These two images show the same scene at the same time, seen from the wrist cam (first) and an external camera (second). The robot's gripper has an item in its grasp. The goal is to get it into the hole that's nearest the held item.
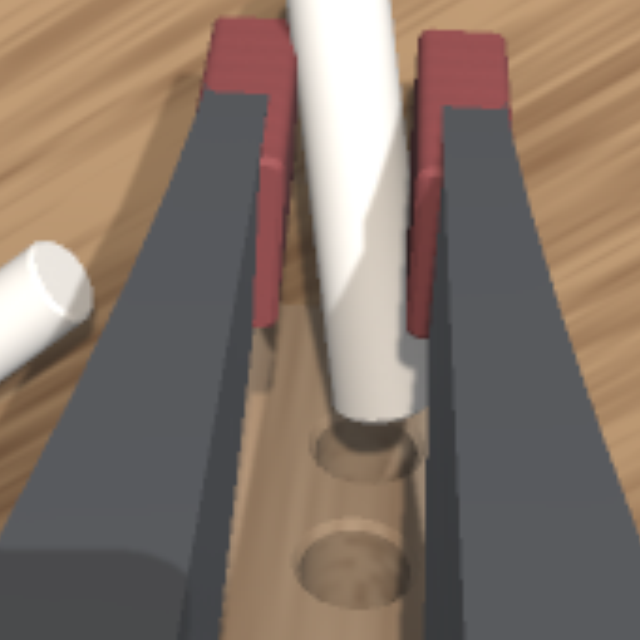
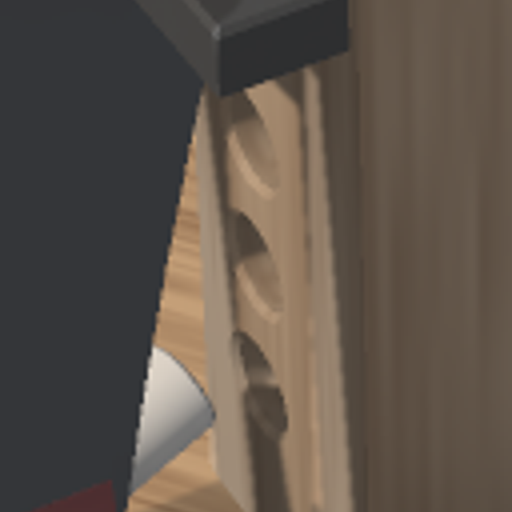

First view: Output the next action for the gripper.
Tilt the item's tail end 10° right and 14° closer to the camera, pivoting on its tip. Move the item 1.3 mm left and 2.6 mm farther from the camera. Then slide it straight in.
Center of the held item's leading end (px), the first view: (385, 403)
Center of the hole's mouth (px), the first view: (366, 444)
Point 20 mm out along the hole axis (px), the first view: (380, 247)
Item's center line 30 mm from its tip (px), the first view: (344, 58)
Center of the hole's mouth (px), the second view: (258, 386)
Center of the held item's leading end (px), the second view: (184, 382)
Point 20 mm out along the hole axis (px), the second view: (51, 472)
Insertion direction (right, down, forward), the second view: [0.89, -0.33, 0.33]
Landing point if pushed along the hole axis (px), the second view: (250, 355)
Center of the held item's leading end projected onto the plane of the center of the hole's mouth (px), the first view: (380, 465)
